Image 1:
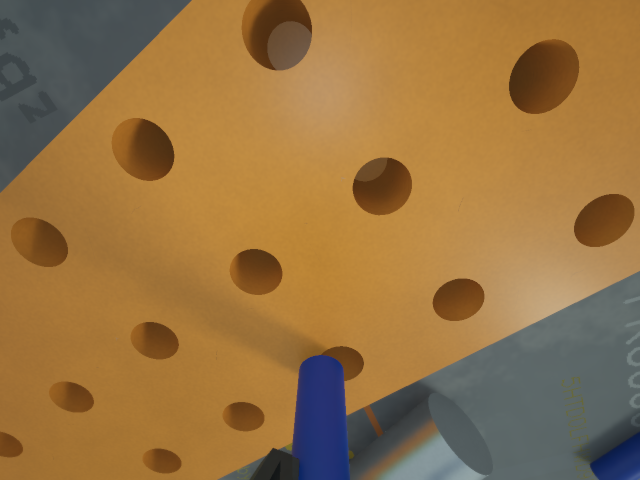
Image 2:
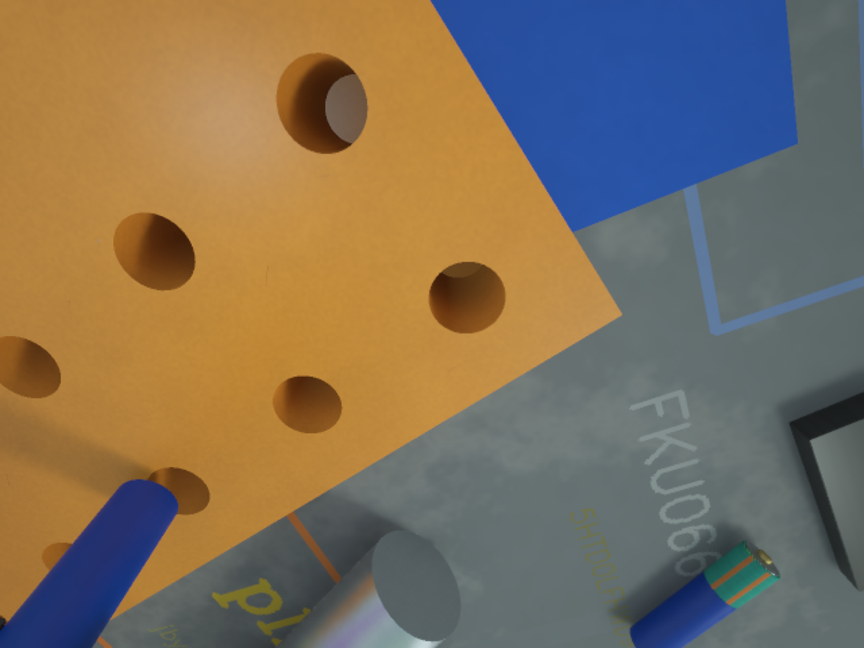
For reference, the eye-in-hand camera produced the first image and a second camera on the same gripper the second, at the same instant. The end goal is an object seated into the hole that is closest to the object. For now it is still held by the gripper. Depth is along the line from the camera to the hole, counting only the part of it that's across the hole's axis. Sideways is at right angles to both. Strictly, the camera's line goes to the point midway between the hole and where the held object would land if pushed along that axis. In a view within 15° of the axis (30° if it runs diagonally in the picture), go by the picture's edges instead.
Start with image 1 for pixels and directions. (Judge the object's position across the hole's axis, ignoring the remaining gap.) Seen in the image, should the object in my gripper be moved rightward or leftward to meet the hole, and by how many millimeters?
Rightward, 5 mm
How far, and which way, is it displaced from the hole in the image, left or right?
5 mm left
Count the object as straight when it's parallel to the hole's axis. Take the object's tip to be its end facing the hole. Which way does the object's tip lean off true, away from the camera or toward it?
Toward
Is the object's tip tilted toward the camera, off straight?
Yes.
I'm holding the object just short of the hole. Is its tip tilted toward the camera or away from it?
Toward the camera.
